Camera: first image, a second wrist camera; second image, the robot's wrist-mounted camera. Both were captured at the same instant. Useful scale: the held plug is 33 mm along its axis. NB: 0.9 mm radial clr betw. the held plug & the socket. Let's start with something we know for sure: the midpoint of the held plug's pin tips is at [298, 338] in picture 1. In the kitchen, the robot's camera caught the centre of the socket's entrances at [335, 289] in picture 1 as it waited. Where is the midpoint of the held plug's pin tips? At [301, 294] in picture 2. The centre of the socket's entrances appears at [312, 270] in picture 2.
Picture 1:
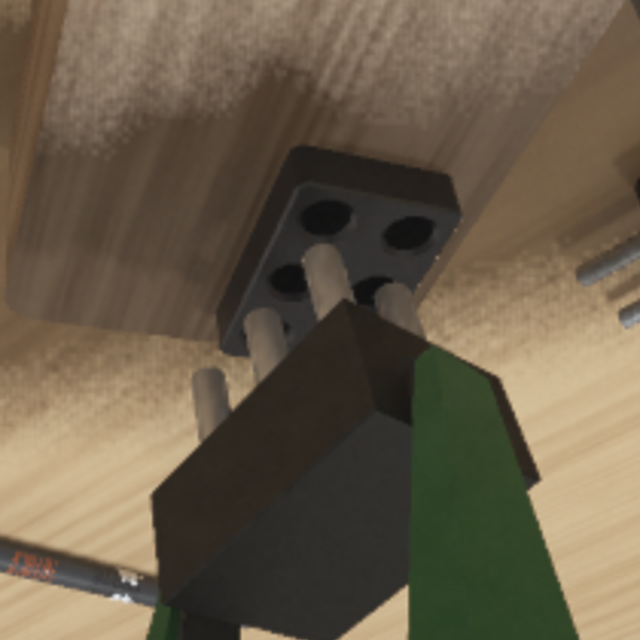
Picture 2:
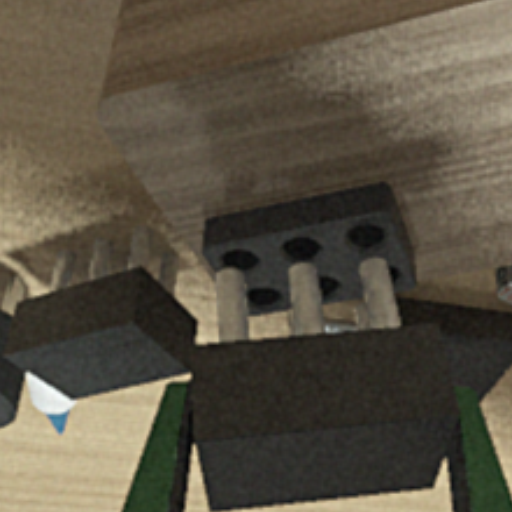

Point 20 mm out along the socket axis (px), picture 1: [357, 406]
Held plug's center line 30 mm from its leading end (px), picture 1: [343, 522]
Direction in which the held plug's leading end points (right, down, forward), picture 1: [-0.19, -0.72, 0.66]
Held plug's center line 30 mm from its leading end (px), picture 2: [324, 449]
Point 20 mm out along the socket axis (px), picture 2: [310, 363]
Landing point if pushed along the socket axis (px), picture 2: [302, 247]
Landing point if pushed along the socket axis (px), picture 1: [289, 279]
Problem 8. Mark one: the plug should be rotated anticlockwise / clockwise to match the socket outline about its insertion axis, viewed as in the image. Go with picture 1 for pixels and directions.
anticlockwise
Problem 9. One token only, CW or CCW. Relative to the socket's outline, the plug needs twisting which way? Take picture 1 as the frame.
CCW
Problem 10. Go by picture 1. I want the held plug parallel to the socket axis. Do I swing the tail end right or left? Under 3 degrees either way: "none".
Left
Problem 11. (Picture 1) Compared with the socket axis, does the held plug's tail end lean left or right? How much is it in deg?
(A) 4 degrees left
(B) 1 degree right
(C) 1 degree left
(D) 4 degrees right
D
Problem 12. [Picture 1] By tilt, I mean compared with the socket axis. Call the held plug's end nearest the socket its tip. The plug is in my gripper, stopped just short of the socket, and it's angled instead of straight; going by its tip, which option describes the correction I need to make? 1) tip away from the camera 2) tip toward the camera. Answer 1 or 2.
2
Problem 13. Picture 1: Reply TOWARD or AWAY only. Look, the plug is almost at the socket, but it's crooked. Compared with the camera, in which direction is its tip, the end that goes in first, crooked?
AWAY
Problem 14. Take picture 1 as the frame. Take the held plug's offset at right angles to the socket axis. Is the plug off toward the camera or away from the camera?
toward the camera
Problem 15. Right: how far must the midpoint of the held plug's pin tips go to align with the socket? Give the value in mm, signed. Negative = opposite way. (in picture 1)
6.0
